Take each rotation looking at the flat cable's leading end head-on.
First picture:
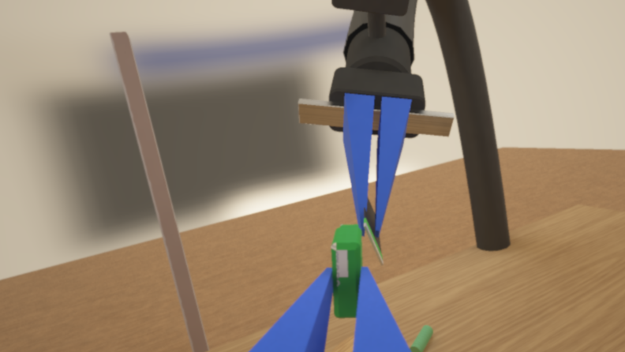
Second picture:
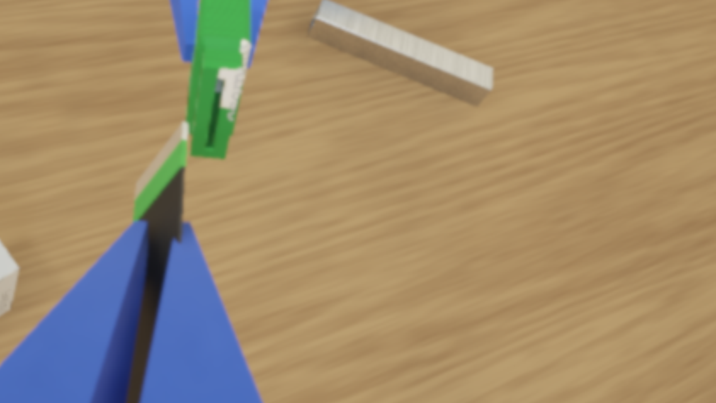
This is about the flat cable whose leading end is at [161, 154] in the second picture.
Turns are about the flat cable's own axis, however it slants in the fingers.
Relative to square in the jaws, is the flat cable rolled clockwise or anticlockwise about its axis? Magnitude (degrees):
anticlockwise, 28°

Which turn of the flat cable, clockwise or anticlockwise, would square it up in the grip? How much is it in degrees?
clockwise, 28°
